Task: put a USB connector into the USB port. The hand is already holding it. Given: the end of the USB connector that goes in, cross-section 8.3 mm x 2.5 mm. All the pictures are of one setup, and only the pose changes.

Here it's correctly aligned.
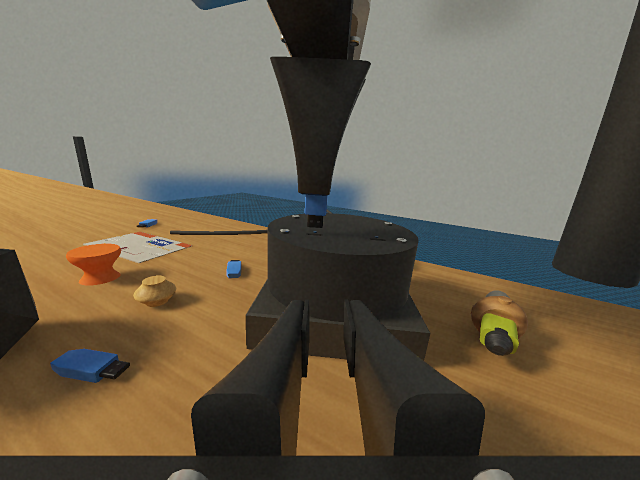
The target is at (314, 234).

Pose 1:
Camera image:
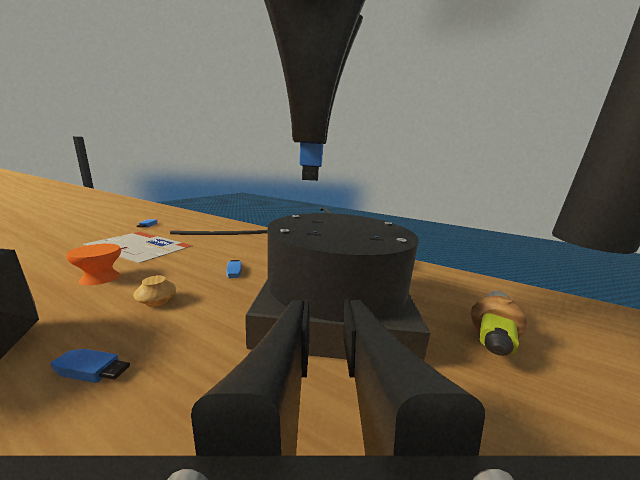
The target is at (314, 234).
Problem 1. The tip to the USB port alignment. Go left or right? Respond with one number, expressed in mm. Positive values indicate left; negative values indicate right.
-3.9

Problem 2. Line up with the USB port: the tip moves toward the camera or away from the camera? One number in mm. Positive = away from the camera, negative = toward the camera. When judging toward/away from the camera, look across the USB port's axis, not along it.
-2.0

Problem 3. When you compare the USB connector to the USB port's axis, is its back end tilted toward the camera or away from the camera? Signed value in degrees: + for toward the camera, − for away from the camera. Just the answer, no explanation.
-6

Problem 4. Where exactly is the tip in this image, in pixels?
(309, 180)

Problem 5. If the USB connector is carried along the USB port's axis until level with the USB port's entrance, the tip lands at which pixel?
(307, 233)

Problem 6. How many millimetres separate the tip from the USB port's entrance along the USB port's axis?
27.9 mm

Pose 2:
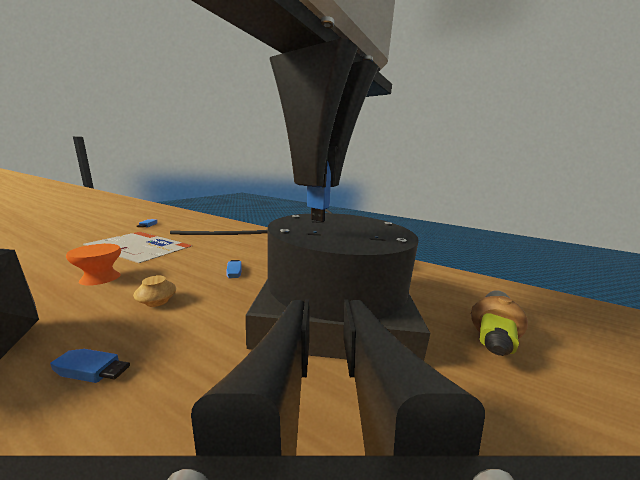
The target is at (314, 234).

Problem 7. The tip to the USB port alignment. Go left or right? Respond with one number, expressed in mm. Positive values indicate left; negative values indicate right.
1.3

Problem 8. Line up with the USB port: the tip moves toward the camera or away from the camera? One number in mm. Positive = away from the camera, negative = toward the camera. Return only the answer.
-0.1

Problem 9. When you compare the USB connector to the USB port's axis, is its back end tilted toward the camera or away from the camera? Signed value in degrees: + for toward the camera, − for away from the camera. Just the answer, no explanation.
3

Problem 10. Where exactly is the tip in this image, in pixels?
(317, 220)

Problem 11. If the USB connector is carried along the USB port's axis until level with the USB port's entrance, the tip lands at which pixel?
(316, 234)

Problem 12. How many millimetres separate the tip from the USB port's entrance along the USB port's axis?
7.8 mm

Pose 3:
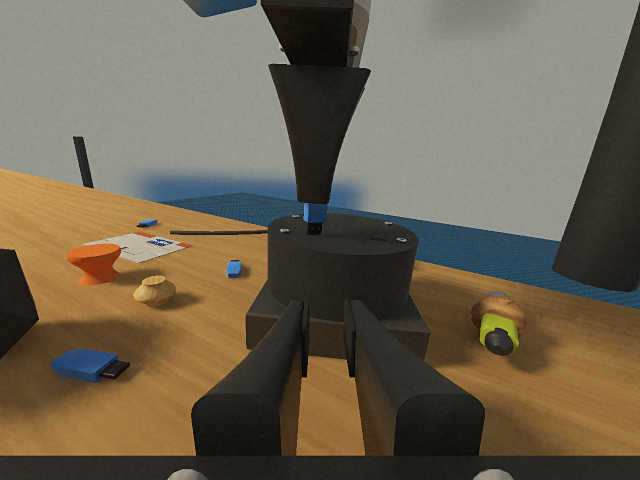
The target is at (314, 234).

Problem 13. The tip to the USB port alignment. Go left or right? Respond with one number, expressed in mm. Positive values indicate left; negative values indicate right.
0.0

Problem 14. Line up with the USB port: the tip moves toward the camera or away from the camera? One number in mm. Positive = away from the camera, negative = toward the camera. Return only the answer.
1.4

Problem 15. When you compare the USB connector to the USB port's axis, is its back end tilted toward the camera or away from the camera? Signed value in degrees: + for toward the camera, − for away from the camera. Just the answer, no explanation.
0

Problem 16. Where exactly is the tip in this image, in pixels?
(314, 234)

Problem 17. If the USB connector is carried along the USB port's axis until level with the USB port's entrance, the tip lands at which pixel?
(314, 235)

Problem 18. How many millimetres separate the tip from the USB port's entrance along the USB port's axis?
0.6 mm

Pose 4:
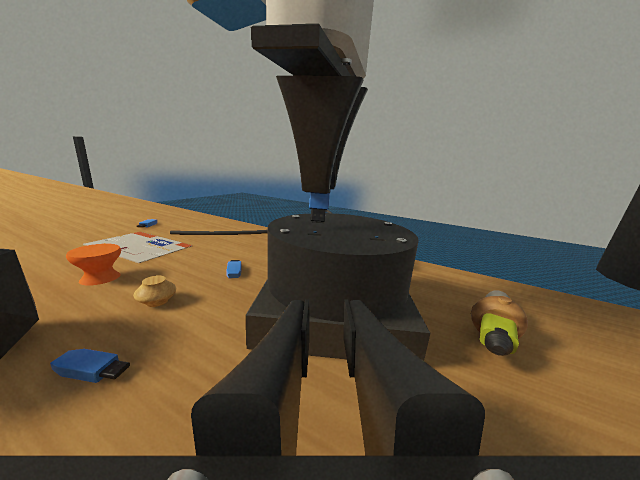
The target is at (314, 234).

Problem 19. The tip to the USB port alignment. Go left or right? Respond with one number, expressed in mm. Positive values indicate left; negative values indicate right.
1.3

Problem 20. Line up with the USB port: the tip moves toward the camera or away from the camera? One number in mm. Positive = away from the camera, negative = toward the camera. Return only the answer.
-11.8

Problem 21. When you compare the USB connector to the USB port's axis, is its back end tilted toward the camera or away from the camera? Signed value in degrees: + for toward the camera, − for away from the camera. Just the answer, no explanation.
-20

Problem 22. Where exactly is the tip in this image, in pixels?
(317, 221)

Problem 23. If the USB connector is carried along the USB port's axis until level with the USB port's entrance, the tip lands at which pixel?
(317, 228)

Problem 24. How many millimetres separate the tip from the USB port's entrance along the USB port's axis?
4.5 mm

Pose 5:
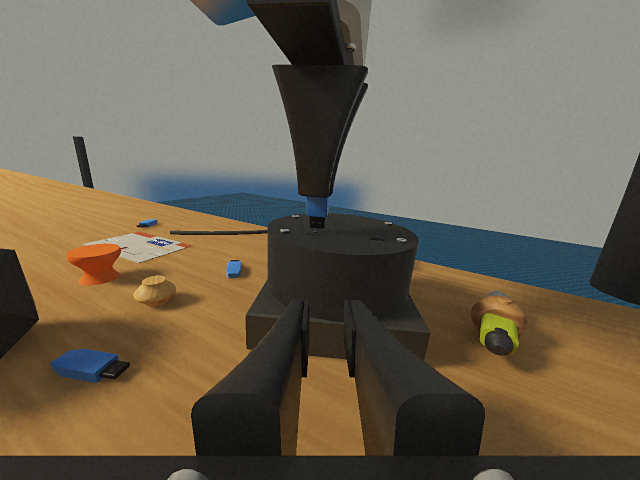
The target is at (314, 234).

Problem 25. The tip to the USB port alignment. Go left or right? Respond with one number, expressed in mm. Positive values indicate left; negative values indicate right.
1.1

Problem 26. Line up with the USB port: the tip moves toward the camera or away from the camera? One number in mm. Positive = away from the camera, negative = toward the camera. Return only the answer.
-4.3

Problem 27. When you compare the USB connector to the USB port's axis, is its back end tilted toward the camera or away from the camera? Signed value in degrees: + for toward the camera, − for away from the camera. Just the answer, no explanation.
4

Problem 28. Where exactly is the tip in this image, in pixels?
(316, 227)

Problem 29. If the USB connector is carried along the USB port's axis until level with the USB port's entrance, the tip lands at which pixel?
(316, 232)

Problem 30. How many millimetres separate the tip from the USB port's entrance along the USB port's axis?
2.7 mm

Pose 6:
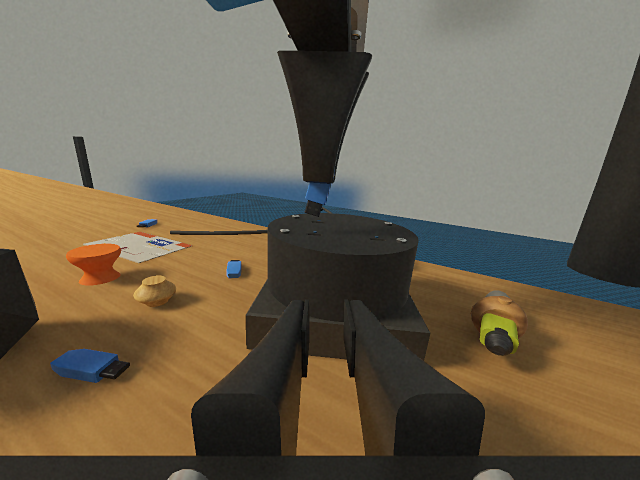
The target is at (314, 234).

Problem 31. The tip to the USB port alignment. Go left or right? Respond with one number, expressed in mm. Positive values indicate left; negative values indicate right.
-2.1

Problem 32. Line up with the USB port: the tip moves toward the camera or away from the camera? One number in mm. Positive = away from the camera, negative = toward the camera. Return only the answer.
-4.1

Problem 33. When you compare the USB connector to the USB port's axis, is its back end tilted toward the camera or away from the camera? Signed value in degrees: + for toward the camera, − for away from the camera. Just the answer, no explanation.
-11

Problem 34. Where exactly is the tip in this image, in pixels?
(311, 214)

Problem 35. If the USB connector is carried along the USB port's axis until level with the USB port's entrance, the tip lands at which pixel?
(310, 232)

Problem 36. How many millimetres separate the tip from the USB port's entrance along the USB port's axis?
9.7 mm

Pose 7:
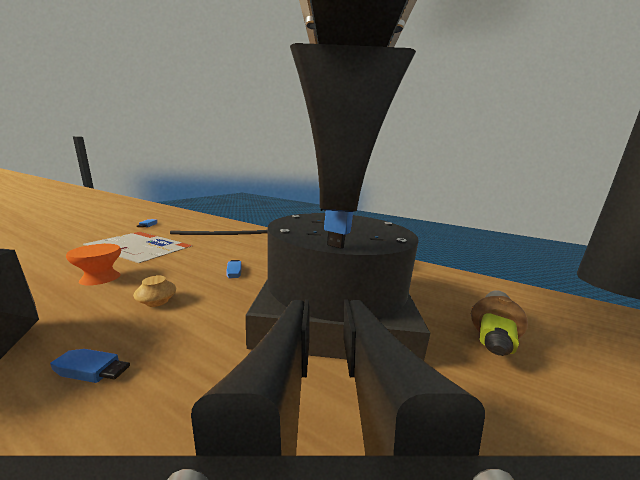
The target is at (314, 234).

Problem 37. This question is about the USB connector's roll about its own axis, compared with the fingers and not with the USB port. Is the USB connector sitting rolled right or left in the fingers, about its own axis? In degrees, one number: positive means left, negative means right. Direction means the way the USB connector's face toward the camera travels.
25

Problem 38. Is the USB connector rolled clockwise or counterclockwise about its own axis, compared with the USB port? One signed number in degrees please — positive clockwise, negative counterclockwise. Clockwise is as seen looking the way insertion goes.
25

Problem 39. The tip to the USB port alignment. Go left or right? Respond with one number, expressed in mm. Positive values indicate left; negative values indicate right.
10.6

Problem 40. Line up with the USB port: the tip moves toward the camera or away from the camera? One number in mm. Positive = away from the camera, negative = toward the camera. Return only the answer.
20.5

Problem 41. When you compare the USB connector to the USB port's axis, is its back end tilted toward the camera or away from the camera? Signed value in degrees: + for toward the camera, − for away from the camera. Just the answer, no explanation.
-3

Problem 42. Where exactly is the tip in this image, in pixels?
(335, 246)

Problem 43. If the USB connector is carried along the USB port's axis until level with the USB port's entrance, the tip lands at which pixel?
(334, 248)

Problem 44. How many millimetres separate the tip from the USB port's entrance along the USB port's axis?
1.1 mm
